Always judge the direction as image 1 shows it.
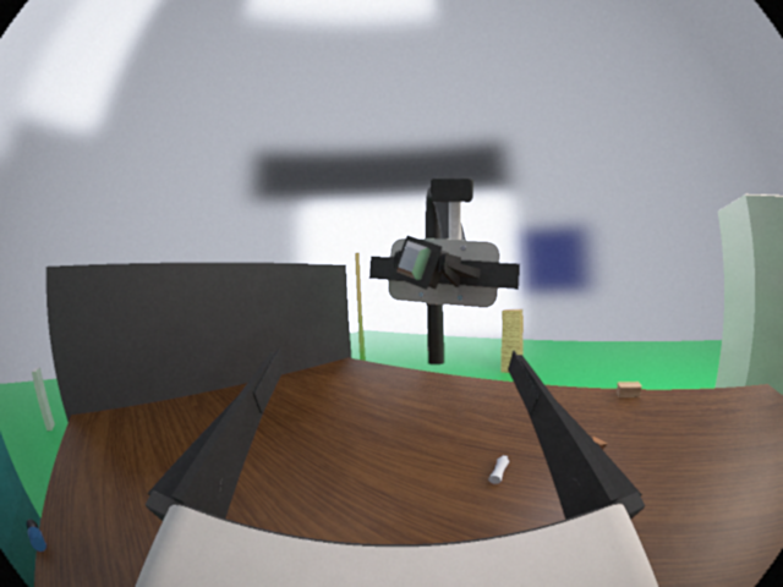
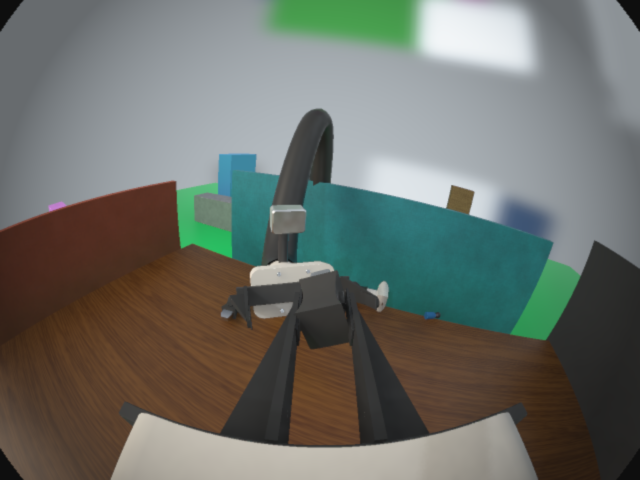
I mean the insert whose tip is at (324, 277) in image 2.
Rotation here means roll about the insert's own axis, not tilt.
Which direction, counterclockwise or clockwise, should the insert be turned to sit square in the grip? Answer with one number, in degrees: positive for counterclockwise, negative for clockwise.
17

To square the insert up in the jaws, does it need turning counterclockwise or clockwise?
counterclockwise
